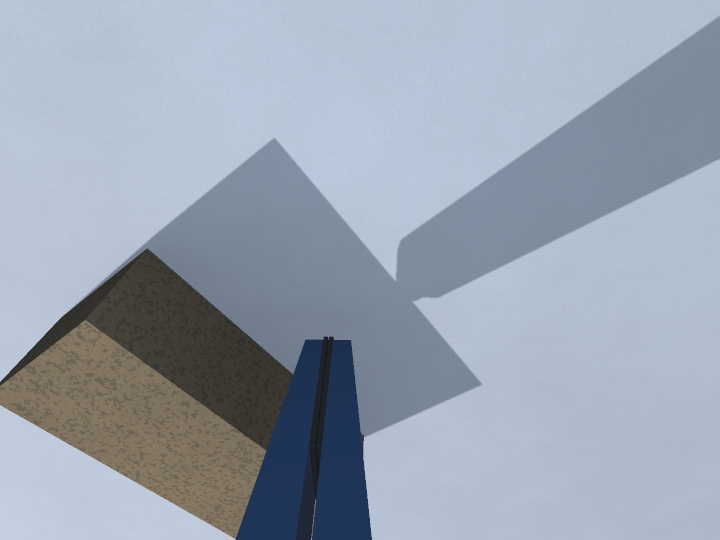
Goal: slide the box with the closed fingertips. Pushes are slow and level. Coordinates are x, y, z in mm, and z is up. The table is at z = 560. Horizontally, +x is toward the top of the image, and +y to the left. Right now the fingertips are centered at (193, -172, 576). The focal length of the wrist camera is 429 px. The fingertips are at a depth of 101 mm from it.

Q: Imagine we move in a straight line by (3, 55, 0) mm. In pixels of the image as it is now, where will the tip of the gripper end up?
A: (94, 349)

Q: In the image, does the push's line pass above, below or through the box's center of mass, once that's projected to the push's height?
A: Above it

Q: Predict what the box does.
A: It slides, and turns counterclockwise by about 30° (seen from above).

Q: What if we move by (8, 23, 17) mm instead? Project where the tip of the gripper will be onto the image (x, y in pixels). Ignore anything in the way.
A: (205, 395)

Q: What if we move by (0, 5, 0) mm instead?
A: (310, 362)

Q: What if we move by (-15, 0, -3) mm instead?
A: (333, 395)
